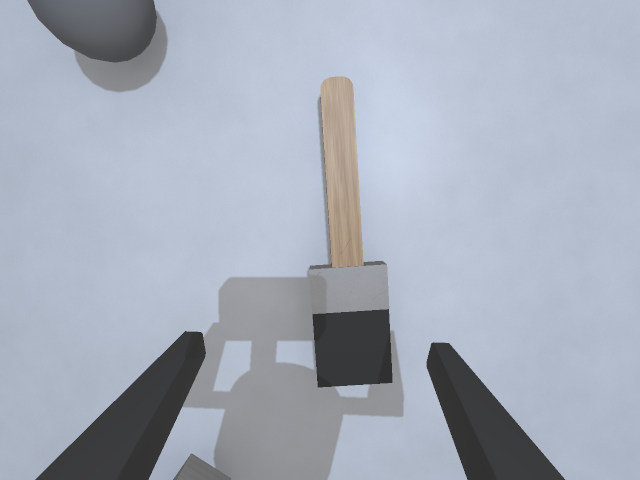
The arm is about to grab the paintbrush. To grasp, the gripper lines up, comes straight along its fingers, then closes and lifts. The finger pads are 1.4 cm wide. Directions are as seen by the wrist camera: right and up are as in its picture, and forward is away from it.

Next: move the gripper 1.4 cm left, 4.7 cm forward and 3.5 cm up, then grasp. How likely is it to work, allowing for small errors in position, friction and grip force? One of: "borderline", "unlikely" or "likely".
unlikely
